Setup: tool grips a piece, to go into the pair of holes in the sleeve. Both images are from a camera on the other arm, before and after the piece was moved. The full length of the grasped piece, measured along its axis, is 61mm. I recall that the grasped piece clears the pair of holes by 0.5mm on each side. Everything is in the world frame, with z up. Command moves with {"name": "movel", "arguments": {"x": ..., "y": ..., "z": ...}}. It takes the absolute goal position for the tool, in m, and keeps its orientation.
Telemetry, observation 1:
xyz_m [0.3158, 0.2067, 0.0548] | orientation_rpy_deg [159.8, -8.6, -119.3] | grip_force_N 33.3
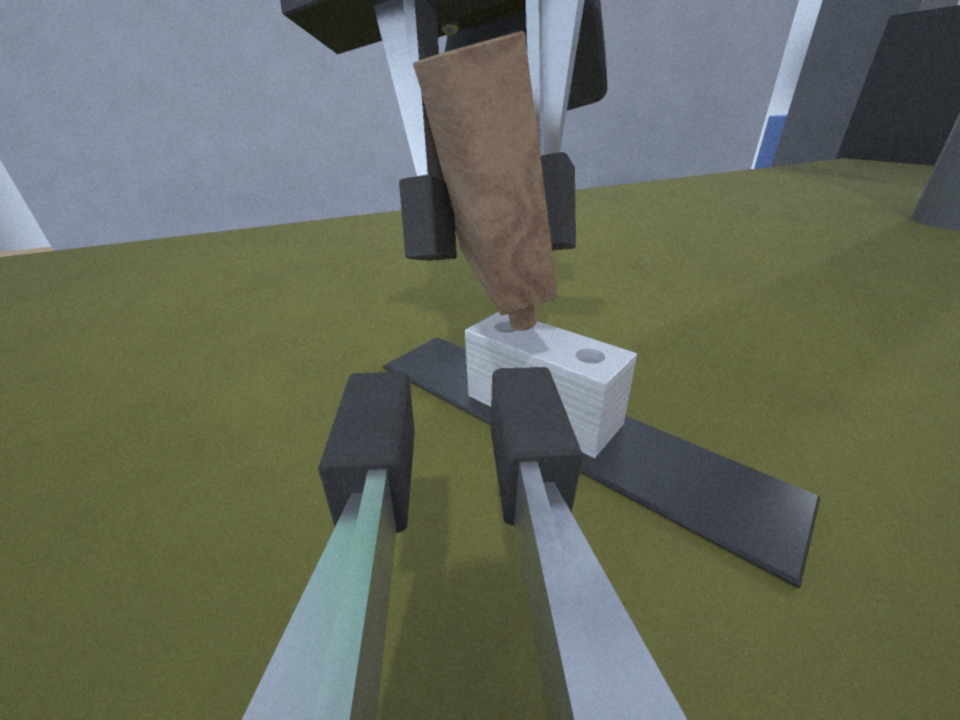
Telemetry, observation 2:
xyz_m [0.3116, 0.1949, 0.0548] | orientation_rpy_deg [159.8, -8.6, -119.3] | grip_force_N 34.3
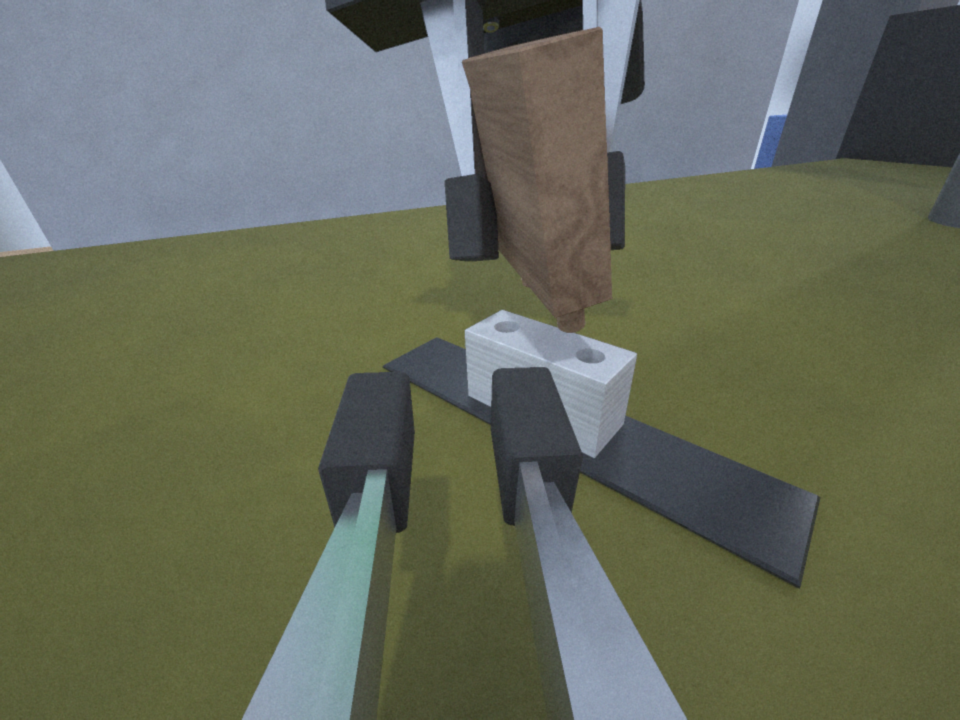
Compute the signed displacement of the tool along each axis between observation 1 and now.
[-0.0042, -0.0118, 0.0000]
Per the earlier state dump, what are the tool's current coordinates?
[0.3116, 0.1949, 0.0548]
